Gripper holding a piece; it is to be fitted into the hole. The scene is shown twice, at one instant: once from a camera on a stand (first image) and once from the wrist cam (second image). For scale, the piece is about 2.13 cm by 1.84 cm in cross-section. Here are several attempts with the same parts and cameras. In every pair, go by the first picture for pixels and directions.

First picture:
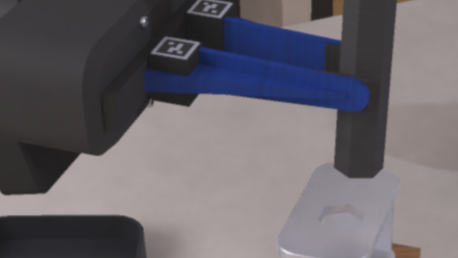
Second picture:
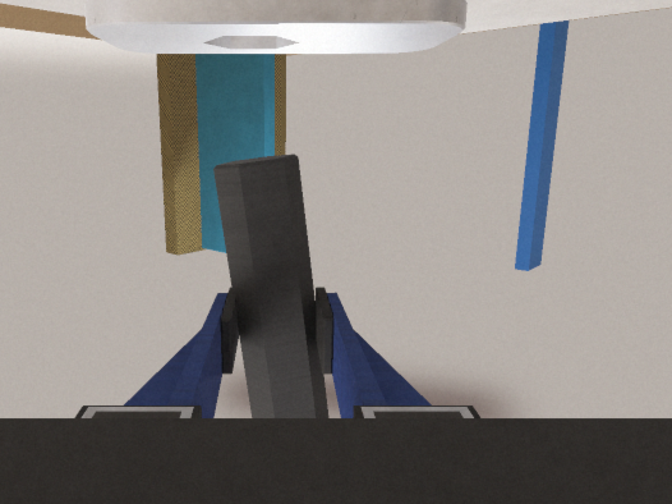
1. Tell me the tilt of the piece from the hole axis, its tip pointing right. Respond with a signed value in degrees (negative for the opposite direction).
-2
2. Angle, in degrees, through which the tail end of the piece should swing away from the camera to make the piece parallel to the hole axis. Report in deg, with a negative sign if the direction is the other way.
-7
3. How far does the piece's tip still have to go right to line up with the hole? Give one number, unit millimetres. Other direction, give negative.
-7
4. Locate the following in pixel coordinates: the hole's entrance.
[341, 216]
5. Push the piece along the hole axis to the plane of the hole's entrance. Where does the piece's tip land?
[357, 218]

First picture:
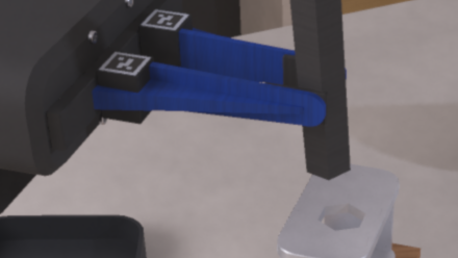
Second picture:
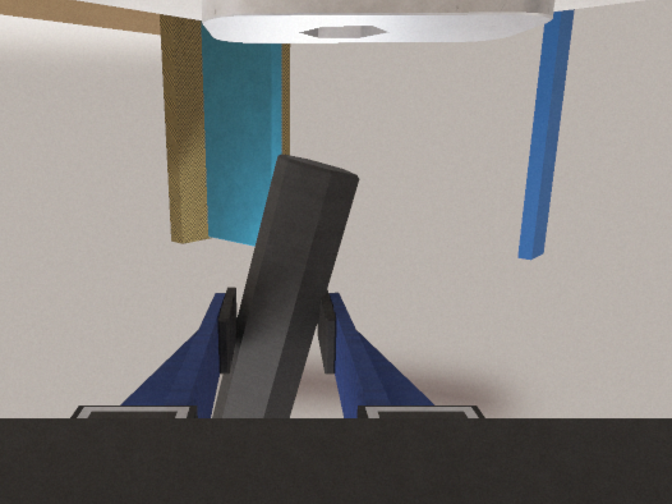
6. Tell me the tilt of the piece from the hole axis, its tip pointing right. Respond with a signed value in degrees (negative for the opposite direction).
3
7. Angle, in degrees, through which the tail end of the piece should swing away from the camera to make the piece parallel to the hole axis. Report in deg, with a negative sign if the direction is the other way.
14
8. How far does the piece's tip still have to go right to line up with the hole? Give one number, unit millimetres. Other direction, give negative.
6
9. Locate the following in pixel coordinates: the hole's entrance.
[341, 216]
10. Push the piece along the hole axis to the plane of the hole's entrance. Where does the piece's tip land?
[327, 222]
